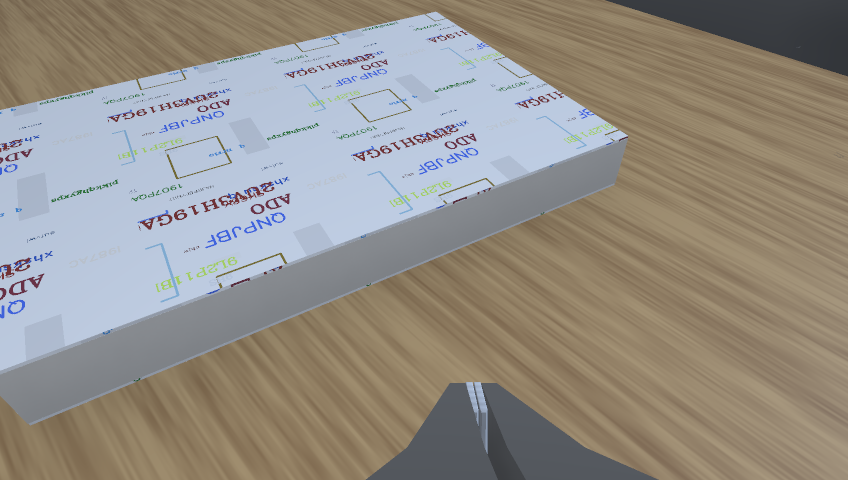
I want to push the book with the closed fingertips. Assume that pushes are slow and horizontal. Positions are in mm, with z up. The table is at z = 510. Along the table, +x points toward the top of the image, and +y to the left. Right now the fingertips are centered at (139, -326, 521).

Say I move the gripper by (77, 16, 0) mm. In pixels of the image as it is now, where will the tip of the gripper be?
(407, 188)

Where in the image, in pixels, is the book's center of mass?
(301, 149)

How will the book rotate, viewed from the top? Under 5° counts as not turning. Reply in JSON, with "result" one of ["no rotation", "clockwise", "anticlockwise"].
{"result": "anticlockwise"}
